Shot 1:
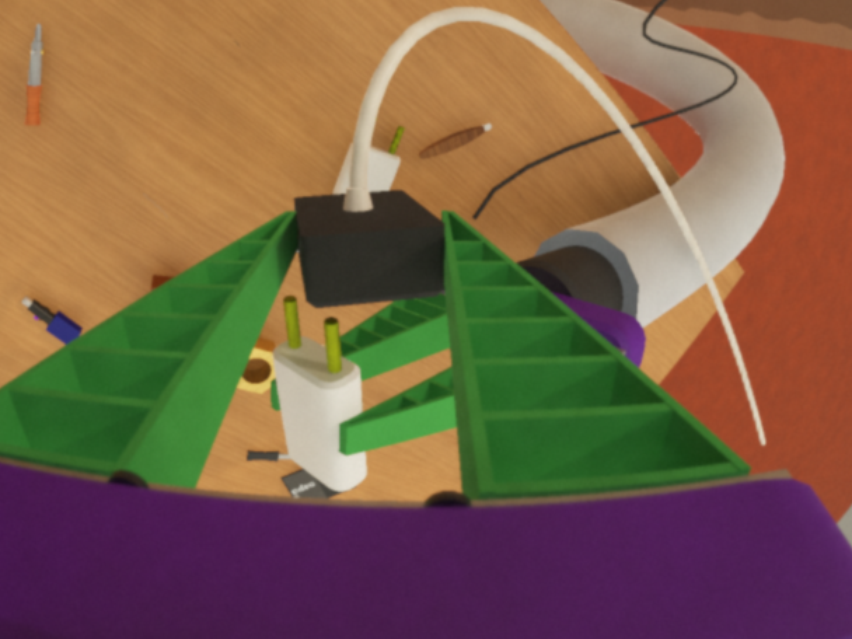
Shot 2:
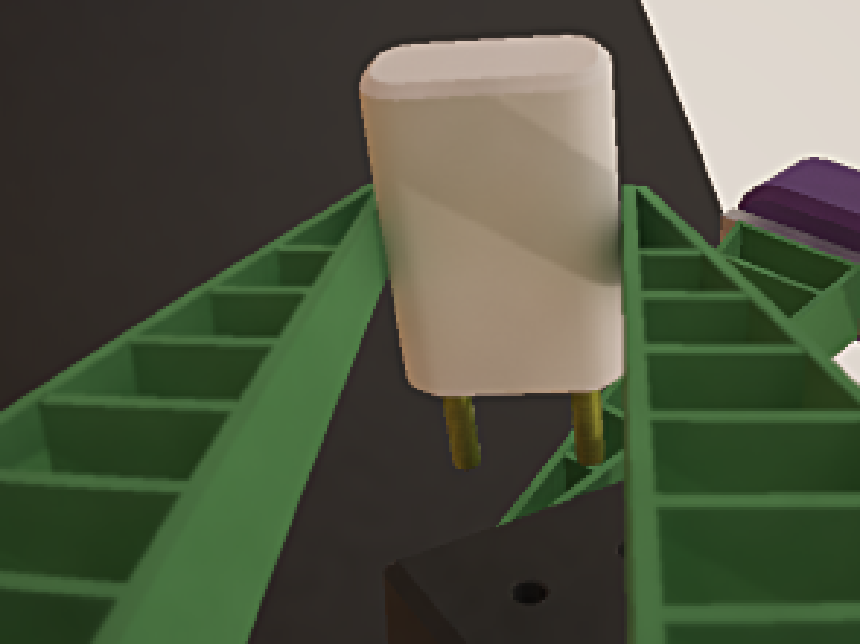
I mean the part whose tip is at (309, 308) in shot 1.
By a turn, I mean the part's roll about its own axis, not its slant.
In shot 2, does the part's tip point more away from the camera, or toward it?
Away

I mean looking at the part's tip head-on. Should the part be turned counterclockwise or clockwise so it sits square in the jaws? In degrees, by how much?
0 degrees
